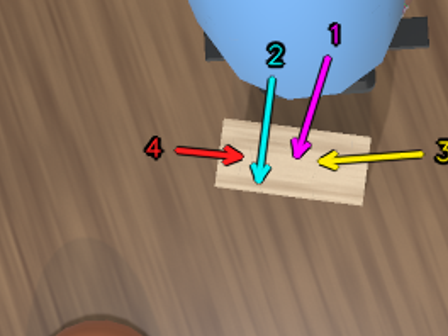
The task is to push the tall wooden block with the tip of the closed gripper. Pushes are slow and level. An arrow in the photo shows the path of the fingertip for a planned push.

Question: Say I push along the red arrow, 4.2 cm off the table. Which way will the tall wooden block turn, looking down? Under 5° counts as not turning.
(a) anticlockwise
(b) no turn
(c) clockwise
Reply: b
